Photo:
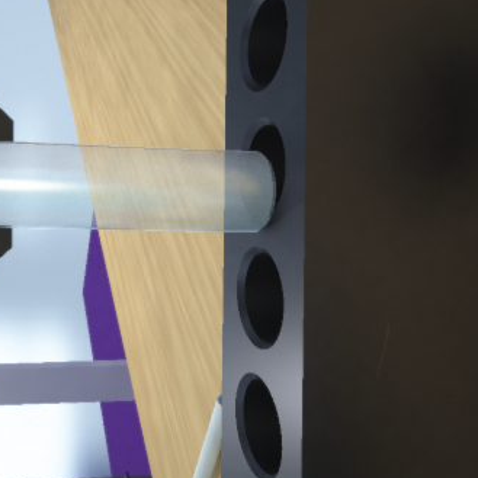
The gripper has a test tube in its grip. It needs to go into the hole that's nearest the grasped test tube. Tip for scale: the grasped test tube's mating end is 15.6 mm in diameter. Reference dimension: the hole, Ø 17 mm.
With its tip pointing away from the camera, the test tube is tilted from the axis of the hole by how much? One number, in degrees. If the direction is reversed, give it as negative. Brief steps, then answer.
If it were straight, the test tube would be seen about 64° from end-on
It's seen about 64° from end-on
Its tail end leans 64 - 64 = 0°
So: 0

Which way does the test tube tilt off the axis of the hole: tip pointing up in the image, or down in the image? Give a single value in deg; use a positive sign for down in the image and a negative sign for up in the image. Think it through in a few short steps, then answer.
Tip at (258, 192)
30 mm back along its center line: (104, 187)
If it were straight, that would be at (104, 189)
The difference has a component of 2.2 px up in the image
At about 5.41 px/mm, that's 2.2 / 5.41 = 0.4 mm
Its tail end leans asin(0.4 / 30) = 1° that way, so its tip points down in the image
So: 1
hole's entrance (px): (259, 168)

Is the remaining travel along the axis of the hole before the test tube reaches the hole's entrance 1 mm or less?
yes
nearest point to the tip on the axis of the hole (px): (258, 168)
